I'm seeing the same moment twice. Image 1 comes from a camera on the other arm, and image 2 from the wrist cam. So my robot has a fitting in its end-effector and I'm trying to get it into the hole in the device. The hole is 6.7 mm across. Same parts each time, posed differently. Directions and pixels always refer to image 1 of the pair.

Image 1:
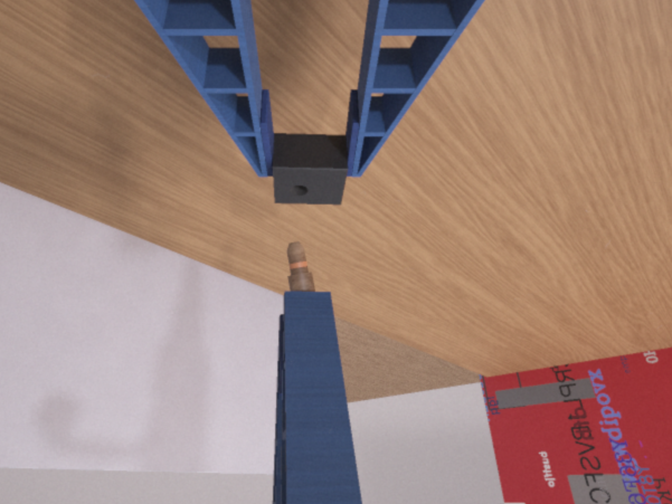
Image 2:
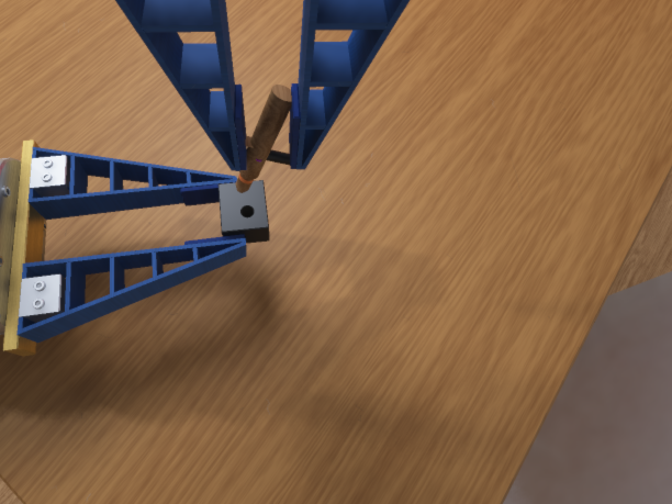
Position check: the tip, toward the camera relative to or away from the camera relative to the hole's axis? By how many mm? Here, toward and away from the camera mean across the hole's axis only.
2 mm toward
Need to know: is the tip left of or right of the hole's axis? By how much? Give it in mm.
2 mm left
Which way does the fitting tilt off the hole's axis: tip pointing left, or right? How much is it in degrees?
11 degrees left
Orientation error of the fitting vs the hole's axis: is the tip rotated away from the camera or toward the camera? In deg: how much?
23 degrees toward

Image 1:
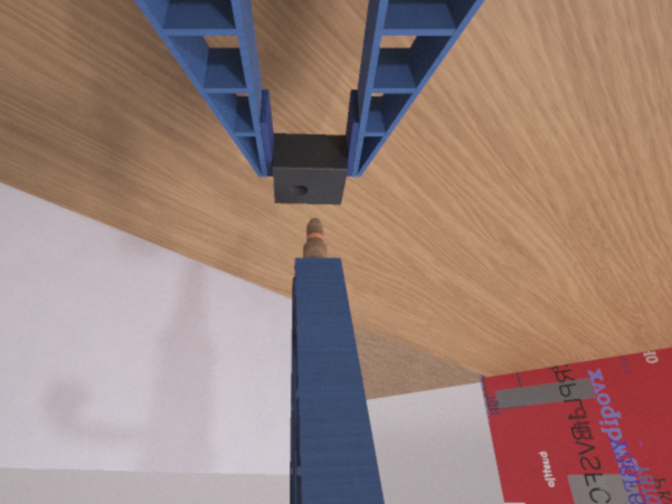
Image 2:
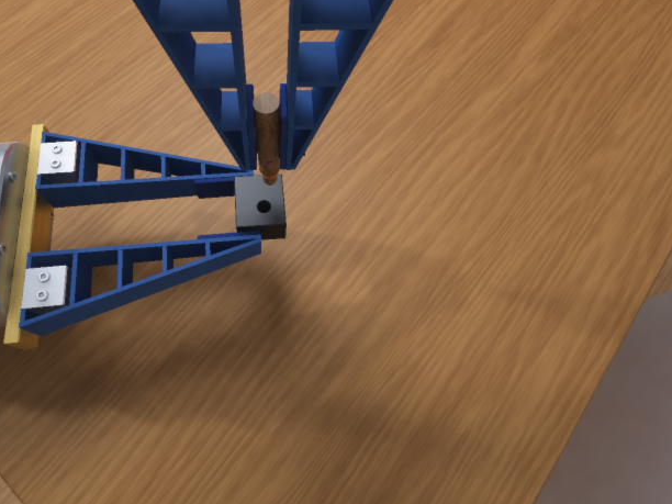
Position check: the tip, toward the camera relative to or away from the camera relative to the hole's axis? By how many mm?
4 mm away
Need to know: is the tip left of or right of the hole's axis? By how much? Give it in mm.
6 mm right
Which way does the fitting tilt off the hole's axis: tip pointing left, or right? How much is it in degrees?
0 degrees
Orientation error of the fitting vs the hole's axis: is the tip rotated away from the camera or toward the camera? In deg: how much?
1 degree away
